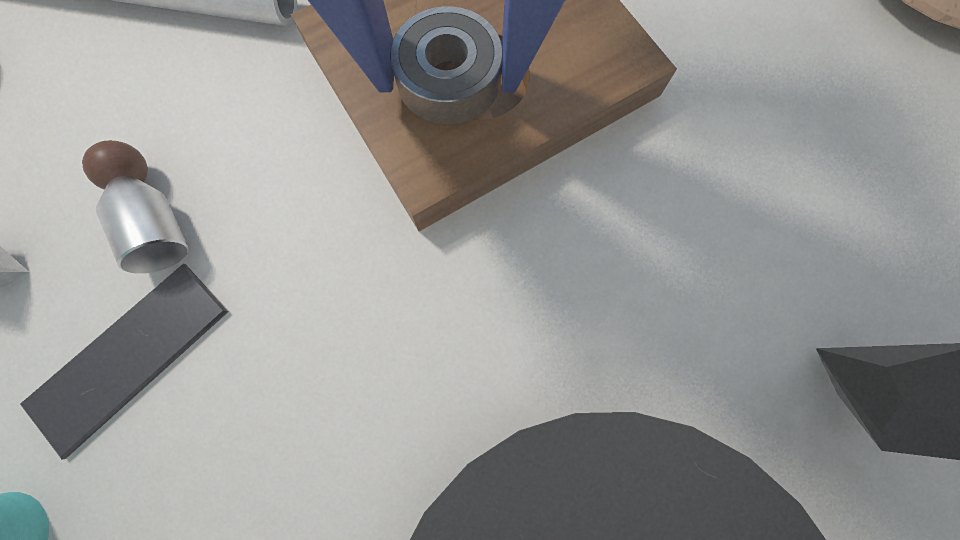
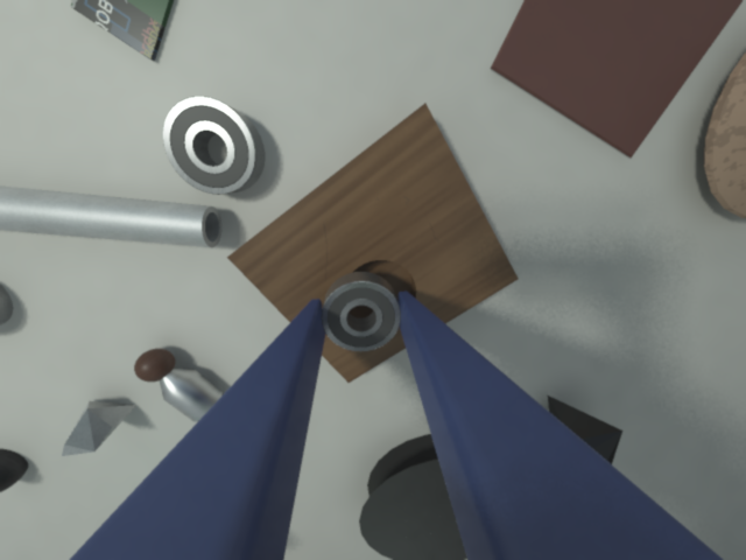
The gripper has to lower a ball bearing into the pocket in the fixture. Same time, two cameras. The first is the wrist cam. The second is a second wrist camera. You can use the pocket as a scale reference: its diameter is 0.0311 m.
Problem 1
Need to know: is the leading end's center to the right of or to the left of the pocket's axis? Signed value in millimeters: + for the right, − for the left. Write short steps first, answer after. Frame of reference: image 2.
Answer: Leading end at (360, 305), pocket at (380, 295)
Gap along the axis ≈ 2.3 mm
Pushed straight in, it lands at (360, 303)
Its miss has a component of 20.1 px to the left
Scale that way ≈ 2.36 px/mm
Offset = 20.1 / 2.36 = 8.5 mm
So: -8.5
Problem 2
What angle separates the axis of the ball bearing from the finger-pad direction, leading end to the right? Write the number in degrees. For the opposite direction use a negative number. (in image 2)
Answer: 0
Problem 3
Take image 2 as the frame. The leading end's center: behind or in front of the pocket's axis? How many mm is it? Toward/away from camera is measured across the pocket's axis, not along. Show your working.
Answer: Image 2: leading end at (360, 305), pocket at (380, 295)
Image 1: leading end at (449, 78), pocket at (478, 74)
Let g be the gap along the axis, d the offset away from image 2's camera, and s the offset to the right in image 2
s ≈ -8.5 mm
In image 2 it looks 2.8 mm out along the axis: 0.42 g + 0.9 d + 0.08 s = 2.8
In image 1 it looks -1.0 mm out along the axis: 0.61 g - 0.79 d + 0.02 s = -1.0
Solving: g = 2.3 mm, d = 2.8 mm
So: Behind, 2.8 mm
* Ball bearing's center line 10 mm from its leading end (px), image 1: (446, 53)
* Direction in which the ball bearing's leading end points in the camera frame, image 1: [0.00, 0.26, 0.97]
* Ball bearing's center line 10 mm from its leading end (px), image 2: (361, 317)
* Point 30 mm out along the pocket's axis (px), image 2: (388, 334)
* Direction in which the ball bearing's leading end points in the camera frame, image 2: [-0.06, -0.36, 0.93]
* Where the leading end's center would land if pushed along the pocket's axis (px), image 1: (449, 83)
